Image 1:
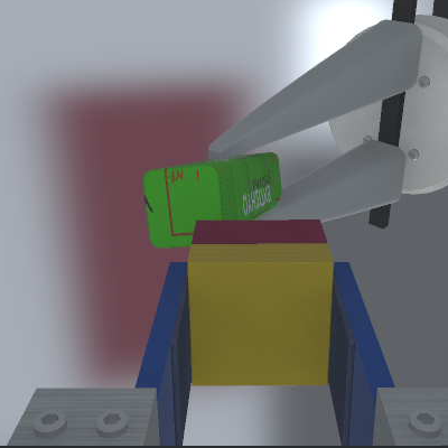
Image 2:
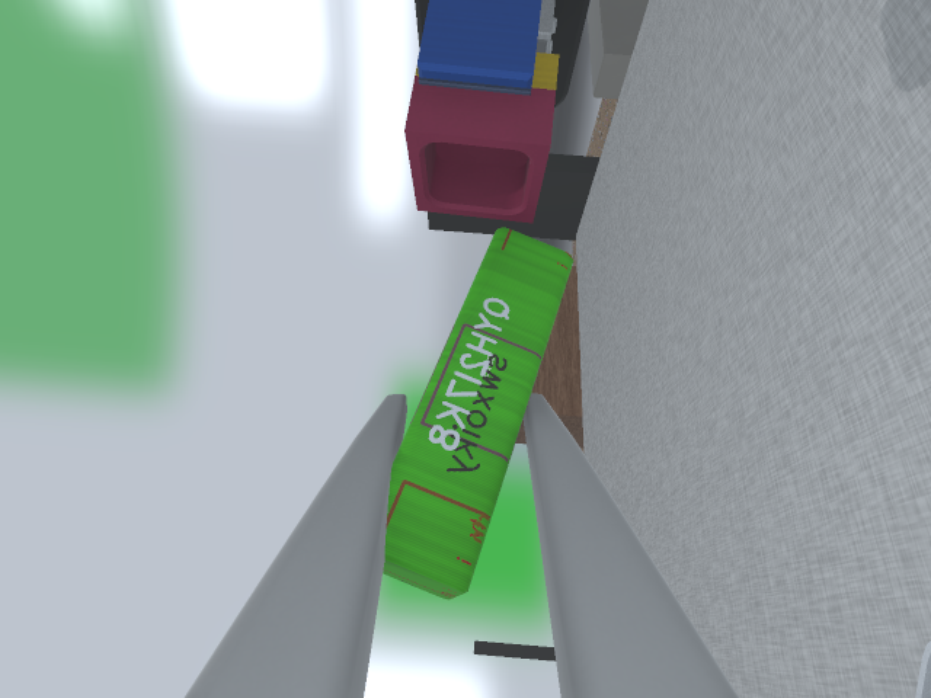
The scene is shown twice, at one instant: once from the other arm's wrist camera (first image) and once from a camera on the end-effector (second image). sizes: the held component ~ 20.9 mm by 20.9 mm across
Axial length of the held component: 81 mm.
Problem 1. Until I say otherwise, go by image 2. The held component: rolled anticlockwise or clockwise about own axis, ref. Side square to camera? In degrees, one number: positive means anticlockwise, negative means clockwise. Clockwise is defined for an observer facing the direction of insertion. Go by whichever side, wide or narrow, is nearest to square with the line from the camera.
-3

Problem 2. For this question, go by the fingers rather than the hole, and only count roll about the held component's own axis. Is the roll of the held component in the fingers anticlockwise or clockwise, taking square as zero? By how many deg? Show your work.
Across its leading end, its midline runs from (491, 250) to (560, 278)
Square in the fingers, that would run from (490, 255) to (562, 273)
So it's rolled about 12° clockwise
=> Clockwise, 12 deg

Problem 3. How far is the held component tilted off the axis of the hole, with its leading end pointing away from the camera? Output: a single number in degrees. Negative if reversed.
15

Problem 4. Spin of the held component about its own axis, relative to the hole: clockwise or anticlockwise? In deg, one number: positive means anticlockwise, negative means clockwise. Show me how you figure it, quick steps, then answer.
Across its leading end, its midline runs from (491, 250) to (560, 278)
Matched to the hole, that would run from (490, 253) to (562, 275)
So it's rolled about 8° clockwise
=> -8

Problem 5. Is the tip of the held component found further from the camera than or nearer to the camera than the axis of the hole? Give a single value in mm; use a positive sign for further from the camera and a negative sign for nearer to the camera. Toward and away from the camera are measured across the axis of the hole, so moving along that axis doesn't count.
19.6

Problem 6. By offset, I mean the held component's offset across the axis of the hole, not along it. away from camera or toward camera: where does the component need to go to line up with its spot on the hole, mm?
toward camera, 19.6 mm

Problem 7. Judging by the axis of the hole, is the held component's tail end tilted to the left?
Yes

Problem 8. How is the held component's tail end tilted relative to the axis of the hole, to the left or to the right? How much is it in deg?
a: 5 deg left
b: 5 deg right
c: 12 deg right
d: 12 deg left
d

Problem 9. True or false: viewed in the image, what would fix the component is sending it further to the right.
False

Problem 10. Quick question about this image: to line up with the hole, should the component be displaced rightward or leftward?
It should be displaced leftward.
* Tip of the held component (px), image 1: (182, 207)
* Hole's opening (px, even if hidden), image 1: (257, 275)
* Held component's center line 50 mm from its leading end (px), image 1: (233, 188)
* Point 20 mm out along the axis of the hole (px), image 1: (256, 243)
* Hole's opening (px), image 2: (475, 182)
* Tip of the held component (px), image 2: (526, 264)
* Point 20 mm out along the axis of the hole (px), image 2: (465, 259)
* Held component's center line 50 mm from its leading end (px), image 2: (462, 431)
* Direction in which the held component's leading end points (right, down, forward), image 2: [0.33, -0.80, 0.51]
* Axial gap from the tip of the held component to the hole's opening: 9.7 mm
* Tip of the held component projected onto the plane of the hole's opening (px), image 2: (529, 231)
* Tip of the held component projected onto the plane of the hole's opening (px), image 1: (178, 221)
